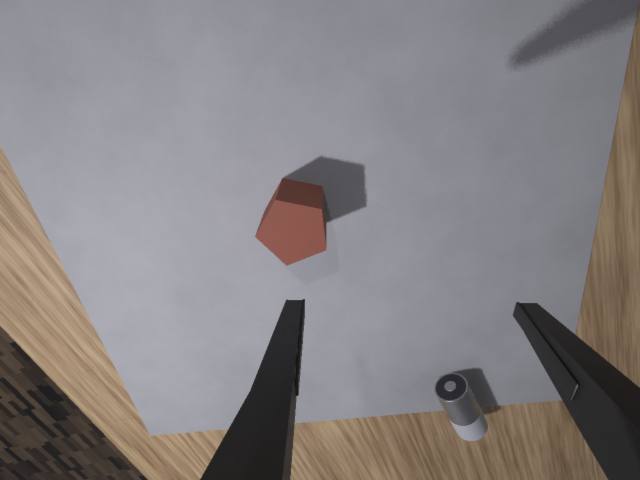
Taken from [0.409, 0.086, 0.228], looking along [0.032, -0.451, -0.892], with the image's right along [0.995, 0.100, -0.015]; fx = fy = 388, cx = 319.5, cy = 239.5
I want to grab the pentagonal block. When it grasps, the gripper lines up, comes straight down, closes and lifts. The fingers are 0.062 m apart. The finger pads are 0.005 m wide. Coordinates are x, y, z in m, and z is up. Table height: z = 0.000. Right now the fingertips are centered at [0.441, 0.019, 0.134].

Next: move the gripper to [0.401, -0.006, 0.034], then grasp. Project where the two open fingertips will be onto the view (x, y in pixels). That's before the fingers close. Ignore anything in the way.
[237, 226] and [350, 228]

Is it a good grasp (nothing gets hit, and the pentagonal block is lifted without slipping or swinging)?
Yes

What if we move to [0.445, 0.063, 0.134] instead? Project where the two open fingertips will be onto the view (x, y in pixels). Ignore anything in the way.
[338, 163] and [591, 166]

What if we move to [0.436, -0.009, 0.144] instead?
[281, 397] and [484, 401]
